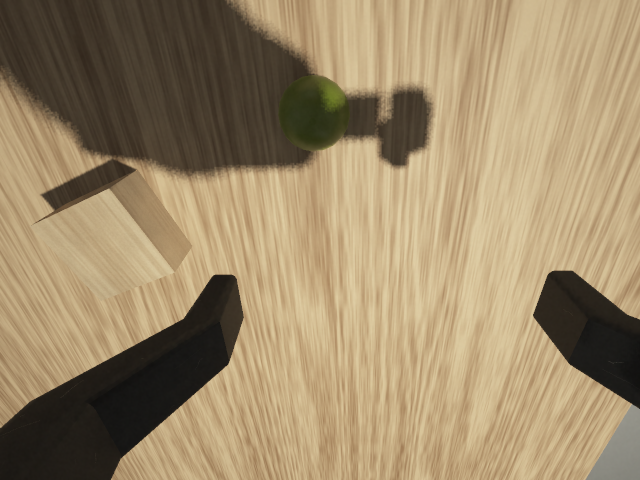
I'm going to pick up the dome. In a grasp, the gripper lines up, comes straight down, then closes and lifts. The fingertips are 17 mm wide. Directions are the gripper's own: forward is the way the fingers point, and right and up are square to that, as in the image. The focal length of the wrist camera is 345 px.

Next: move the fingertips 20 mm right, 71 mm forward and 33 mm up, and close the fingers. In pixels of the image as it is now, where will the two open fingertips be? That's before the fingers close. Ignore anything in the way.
[315, 122] and [519, 117]

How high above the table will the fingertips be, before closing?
10 mm

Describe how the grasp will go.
A finger hits the dome on the way in.

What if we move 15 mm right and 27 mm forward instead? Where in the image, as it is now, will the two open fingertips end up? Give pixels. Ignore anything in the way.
[299, 248] and [542, 244]

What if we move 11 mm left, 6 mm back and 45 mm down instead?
[222, 418] and [474, 419]

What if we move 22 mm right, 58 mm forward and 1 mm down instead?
[322, 212] and [519, 208]
